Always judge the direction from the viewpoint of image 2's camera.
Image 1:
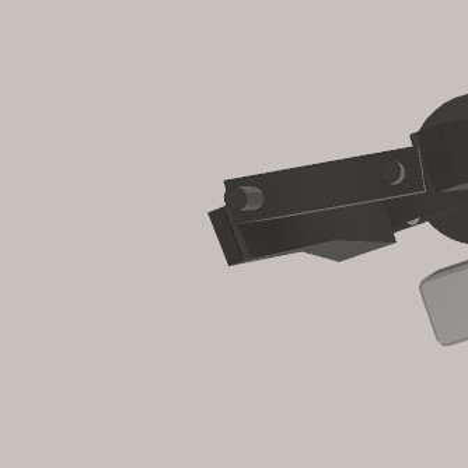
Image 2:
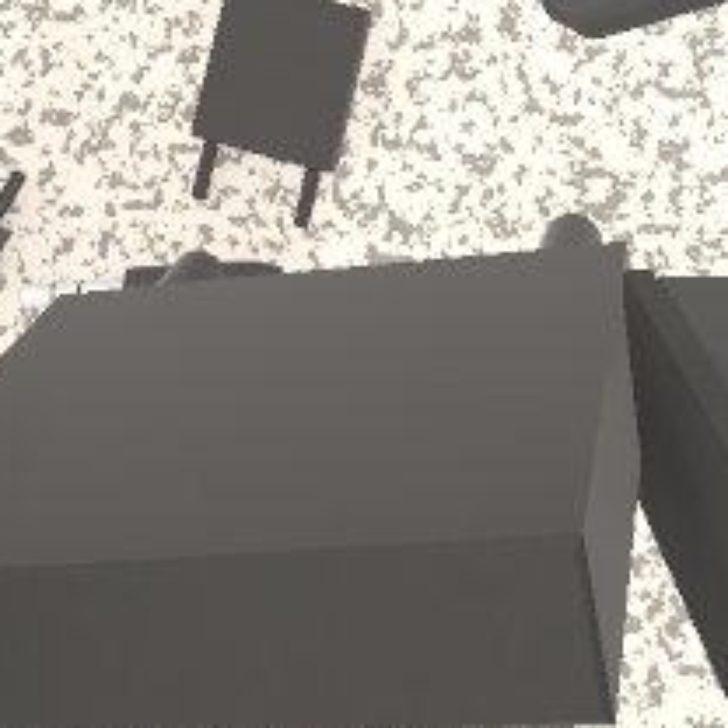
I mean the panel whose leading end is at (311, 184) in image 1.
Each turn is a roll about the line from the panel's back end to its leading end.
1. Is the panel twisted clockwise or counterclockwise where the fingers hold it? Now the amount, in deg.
counterclockwise, 9.0°
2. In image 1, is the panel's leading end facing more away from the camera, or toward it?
toward
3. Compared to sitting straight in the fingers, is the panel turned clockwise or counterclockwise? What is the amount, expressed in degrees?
counterclockwise, 9.0°
